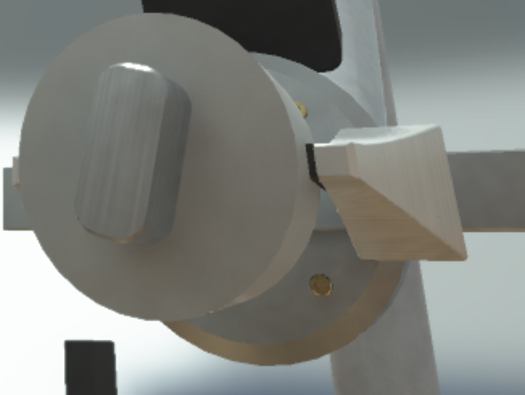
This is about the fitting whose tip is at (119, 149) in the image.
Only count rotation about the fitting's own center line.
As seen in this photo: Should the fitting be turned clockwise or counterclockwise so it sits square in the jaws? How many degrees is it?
15 degrees counterclockwise

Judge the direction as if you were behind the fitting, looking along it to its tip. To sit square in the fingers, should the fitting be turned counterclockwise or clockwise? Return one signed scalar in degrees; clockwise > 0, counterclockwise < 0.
15

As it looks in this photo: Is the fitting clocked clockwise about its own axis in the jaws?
yes
